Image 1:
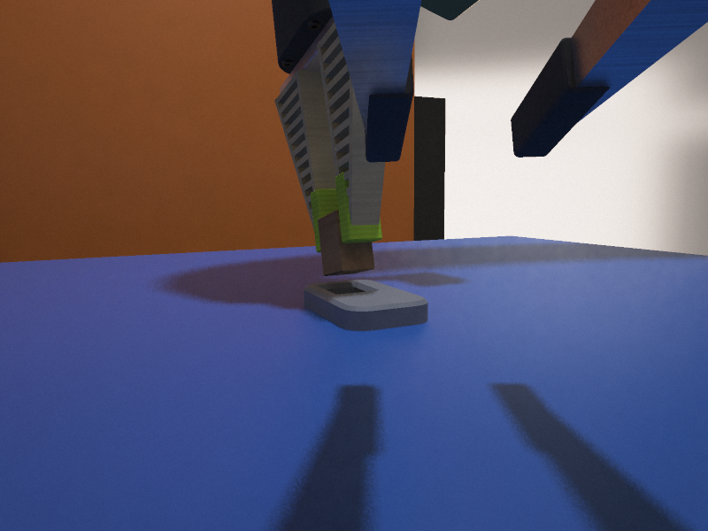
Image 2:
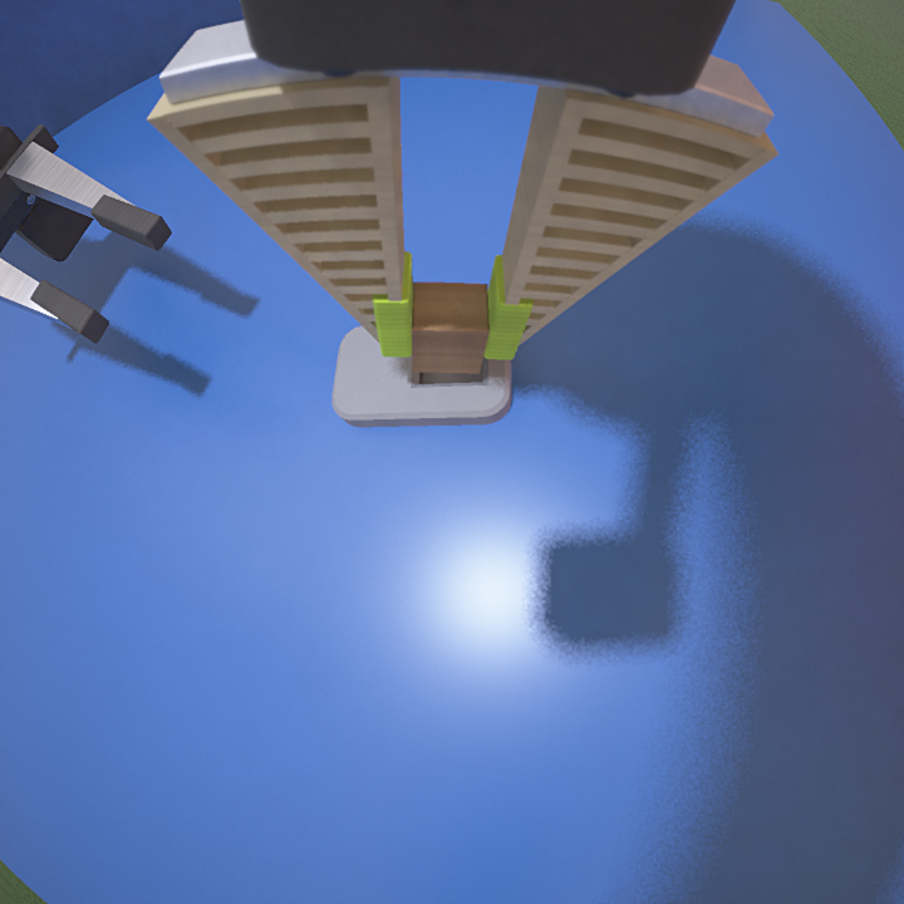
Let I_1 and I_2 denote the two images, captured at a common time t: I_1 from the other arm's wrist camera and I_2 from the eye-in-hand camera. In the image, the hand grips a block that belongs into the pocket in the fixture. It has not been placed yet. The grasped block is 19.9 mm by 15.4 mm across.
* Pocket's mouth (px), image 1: [346, 287]
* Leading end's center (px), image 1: [348, 272]
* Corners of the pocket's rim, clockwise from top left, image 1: [321, 285], [354, 282], [373, 289], [339, 293]
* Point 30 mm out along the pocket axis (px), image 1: [346, 218]
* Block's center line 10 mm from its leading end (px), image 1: [346, 250]
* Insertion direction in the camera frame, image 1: [0.01, 0.99, 0.14]
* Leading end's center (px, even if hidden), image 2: [446, 351]
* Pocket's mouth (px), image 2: [450, 358]
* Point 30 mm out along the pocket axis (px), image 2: [430, 307]
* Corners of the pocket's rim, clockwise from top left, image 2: [420, 338], [482, 334], [481, 379], [417, 381]
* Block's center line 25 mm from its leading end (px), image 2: [450, 306]
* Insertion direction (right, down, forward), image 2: [0.17, 0.27, 0.95]
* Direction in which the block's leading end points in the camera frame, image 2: [-0.06, 0.27, 0.96]
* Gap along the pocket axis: 6.5 mm
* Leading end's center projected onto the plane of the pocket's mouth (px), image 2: [450, 360]
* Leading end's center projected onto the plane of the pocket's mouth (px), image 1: [348, 287]
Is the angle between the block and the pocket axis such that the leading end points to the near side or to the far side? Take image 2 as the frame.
Far side
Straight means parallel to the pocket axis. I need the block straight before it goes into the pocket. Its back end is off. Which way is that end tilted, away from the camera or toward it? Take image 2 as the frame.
Toward the camera.
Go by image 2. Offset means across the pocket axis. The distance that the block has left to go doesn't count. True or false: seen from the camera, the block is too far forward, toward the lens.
True
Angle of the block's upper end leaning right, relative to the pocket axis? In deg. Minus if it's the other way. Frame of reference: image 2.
12.3
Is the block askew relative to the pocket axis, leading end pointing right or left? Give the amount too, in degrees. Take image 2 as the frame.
Left, 12.3 degrees
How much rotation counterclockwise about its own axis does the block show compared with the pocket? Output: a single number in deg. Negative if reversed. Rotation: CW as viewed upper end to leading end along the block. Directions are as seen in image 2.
2.5
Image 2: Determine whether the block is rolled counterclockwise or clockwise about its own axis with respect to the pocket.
Counterclockwise
